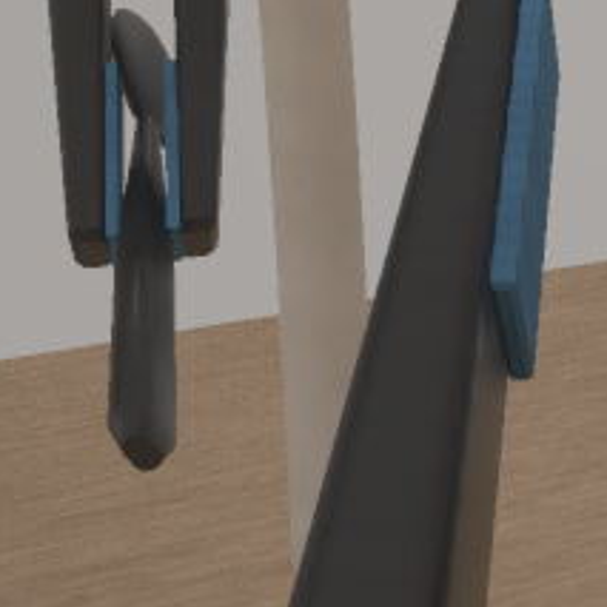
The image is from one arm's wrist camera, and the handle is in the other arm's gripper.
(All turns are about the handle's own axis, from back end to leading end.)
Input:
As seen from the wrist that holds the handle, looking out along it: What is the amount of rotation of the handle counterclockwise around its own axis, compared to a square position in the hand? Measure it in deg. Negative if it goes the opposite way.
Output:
-27
